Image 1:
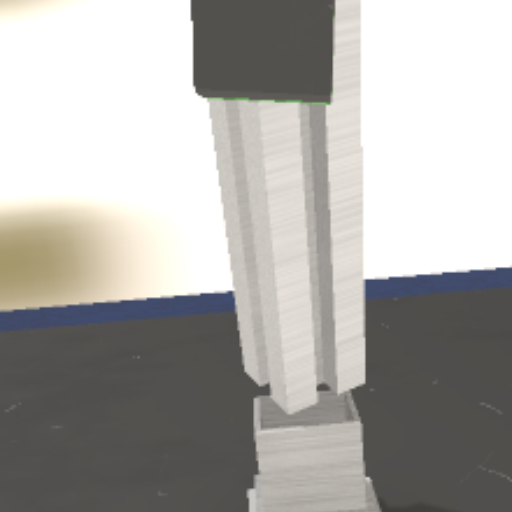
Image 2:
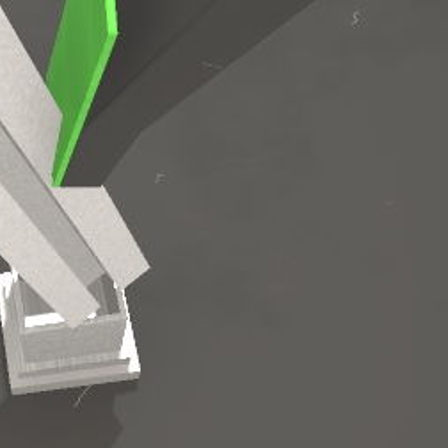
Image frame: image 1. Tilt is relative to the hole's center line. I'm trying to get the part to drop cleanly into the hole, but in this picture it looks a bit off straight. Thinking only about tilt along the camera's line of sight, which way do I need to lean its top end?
Away from the camera
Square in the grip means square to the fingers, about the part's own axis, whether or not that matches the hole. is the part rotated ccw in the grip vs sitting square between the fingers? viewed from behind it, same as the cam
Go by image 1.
yes
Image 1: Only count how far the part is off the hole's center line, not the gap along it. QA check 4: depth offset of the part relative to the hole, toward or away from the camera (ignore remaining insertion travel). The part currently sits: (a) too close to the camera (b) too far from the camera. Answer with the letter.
b
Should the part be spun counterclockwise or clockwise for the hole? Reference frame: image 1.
Clockwise
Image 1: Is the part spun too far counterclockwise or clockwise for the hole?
Counterclockwise
